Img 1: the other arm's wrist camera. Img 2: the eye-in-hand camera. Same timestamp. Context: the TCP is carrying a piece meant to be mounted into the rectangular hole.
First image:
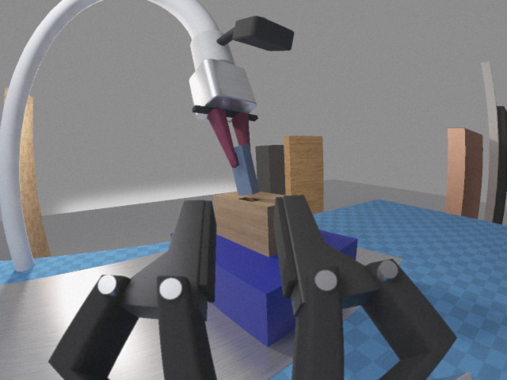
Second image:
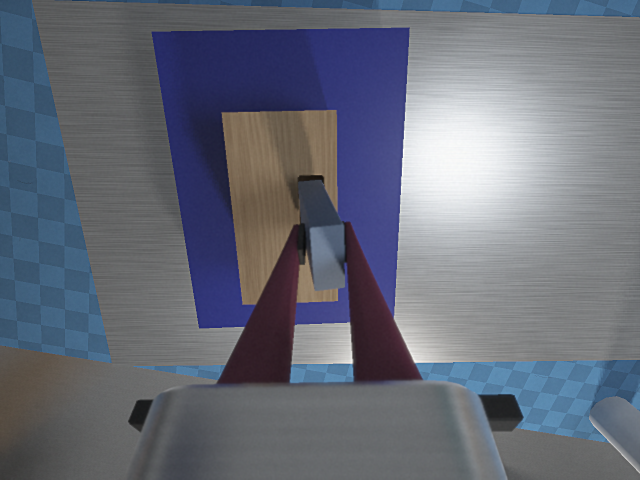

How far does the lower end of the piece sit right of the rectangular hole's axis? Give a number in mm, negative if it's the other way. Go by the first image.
0
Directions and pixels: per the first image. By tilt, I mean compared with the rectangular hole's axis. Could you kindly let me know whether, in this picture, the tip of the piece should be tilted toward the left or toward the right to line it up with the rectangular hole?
The tip should be tilted toward the left.
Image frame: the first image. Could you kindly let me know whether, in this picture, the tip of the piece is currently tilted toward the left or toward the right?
The tip is tilted toward the right.
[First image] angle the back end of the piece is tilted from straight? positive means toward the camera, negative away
-3°
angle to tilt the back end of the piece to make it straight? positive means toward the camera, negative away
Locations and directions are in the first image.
+3°
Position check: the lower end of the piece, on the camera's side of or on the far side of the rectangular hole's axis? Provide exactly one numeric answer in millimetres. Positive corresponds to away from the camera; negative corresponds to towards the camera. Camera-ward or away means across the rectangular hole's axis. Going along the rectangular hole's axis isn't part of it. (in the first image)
1
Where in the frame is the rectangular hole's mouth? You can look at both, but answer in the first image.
[249, 199]
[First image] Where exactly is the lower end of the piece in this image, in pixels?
[248, 194]
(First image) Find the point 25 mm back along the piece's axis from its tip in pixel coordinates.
[243, 172]
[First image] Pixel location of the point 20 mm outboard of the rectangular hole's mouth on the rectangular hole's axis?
[248, 182]
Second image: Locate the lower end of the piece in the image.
[311, 205]
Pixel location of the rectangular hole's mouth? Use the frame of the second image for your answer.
[311, 202]
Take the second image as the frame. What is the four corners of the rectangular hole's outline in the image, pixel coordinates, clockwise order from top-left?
[297, 175], [323, 174], [324, 227], [300, 227]
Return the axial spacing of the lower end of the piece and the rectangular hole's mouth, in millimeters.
6
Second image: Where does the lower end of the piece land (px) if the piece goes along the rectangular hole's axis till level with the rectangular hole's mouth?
[311, 203]
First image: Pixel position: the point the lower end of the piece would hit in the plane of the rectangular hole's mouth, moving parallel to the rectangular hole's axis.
[249, 199]
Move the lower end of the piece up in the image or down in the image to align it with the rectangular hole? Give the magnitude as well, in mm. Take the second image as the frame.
1 mm up
